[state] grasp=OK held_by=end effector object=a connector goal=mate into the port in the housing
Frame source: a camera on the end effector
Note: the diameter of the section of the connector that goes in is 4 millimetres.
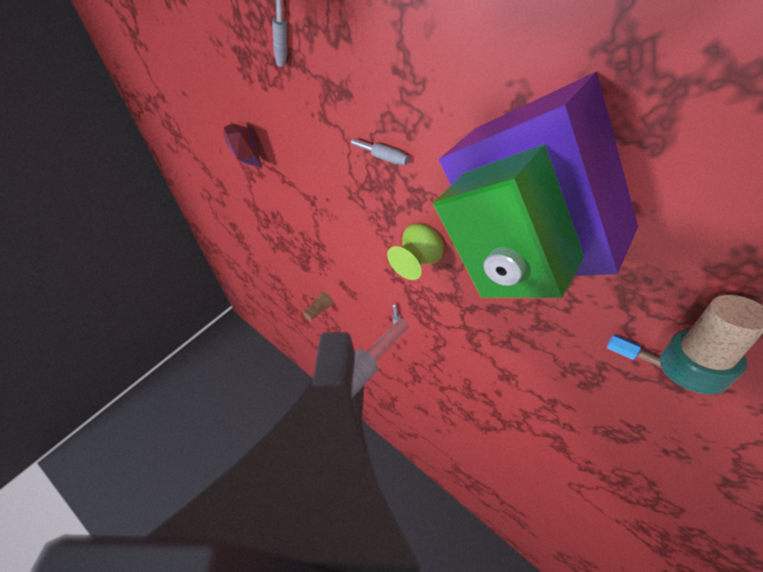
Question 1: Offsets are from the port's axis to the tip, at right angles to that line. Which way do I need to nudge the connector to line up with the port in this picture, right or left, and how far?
Right, 14 mm

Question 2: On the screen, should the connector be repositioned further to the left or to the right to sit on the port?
It should be repositioned further to the right.

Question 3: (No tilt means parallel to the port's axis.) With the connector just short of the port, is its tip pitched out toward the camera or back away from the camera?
Back away from the camera

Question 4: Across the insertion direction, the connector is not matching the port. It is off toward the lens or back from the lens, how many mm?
Toward the lens, 2 mm.

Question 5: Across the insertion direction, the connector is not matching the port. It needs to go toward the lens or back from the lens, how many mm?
Back from the lens, 2 mm.

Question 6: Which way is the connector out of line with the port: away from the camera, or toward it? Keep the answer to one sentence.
It is out of line toward the camera.
